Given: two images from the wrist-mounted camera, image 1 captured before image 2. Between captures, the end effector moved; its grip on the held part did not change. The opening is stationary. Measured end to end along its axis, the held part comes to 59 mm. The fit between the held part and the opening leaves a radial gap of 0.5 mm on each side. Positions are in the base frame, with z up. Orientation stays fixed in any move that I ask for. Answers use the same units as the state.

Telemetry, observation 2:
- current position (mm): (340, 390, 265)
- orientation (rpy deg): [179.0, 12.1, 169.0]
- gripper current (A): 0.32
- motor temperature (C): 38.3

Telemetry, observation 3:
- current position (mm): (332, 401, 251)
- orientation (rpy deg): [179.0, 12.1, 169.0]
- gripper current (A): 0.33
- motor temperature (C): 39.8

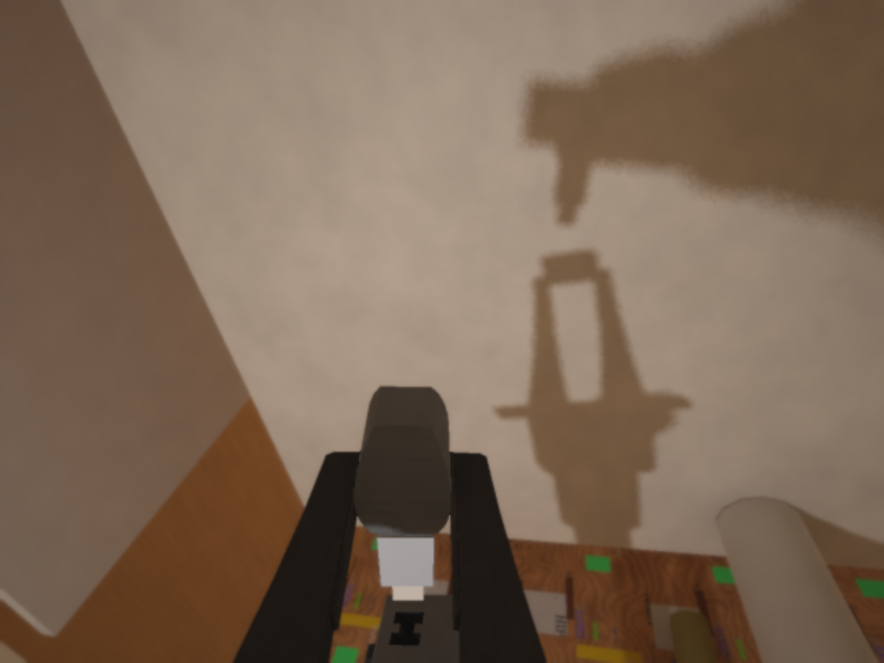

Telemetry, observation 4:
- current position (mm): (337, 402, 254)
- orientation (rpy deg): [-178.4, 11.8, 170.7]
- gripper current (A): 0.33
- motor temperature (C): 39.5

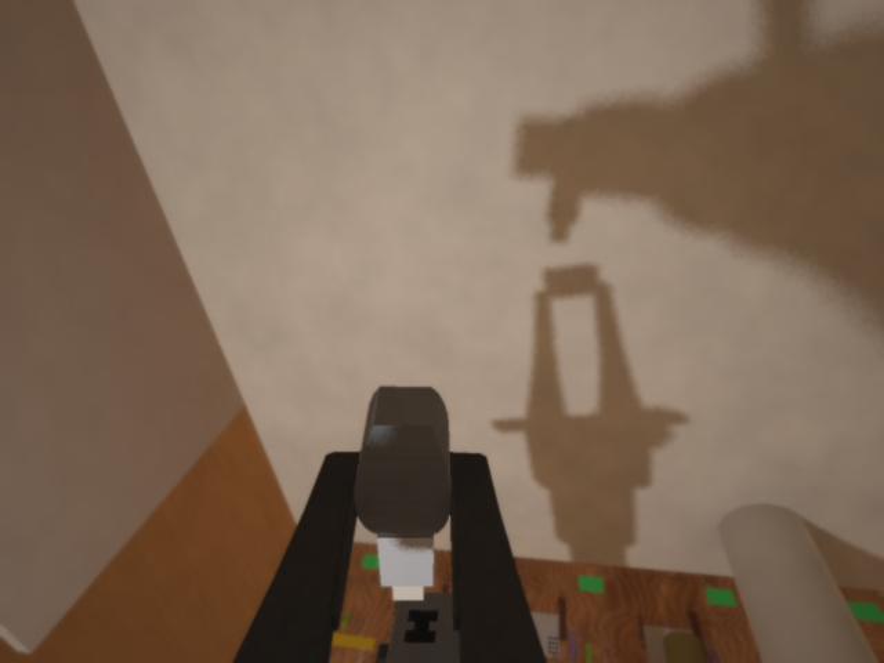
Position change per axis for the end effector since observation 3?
(5, 1, 3)
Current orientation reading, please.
[-178.4, 11.8, 170.7]
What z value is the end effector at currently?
254 mm
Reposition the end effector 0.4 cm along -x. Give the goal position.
(333, 402, 254)
